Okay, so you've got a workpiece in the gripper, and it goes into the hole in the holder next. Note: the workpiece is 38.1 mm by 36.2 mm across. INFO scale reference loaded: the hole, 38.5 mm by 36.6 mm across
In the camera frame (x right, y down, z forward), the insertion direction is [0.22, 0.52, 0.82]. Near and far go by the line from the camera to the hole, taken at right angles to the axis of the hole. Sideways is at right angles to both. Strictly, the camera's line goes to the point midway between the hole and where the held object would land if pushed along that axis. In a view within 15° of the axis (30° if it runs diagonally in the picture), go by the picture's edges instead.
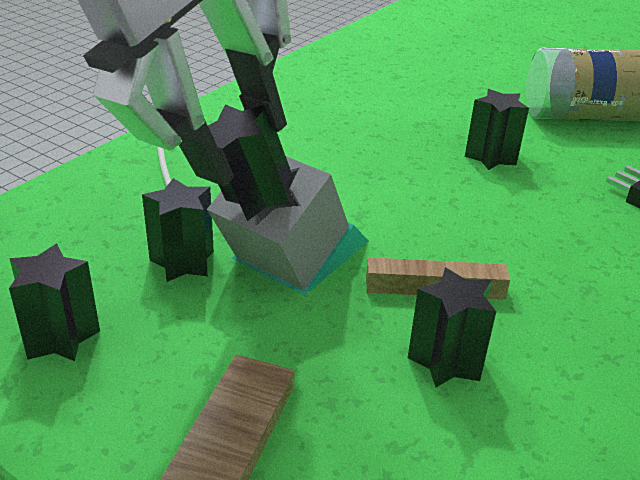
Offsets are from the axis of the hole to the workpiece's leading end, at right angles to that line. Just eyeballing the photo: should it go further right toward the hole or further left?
It should go further right.
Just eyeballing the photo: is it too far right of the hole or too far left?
It's too far left.
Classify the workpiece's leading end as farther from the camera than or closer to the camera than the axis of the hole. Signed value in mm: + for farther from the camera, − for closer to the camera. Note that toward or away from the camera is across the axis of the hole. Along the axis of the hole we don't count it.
-4.4
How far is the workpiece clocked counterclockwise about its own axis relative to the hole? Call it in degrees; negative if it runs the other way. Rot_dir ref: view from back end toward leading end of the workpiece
-1
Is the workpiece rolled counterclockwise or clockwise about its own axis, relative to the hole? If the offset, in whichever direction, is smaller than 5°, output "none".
none
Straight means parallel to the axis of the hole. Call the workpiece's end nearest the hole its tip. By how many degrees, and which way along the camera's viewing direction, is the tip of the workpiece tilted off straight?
11° toward the camera
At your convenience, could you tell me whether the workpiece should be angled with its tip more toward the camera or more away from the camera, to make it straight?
Away
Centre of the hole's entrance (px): (268, 192)
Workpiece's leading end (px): (261, 194)
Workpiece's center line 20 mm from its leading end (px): (249, 165)
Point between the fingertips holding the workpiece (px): (242, 149)
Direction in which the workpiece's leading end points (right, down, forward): [0.24, 0.68, 0.70]
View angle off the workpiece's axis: 51°
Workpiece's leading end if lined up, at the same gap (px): (265, 185)
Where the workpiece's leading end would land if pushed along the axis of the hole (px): (264, 200)
